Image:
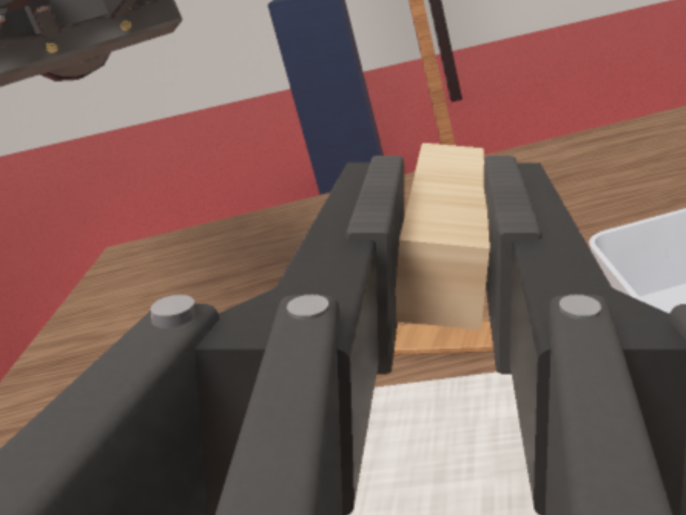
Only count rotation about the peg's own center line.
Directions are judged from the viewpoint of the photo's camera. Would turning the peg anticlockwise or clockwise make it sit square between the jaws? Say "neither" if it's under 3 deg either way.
Anticlockwise

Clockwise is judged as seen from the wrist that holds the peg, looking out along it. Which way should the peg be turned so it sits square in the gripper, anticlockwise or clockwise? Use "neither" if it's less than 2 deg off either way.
Anticlockwise

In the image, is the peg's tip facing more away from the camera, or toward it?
Away
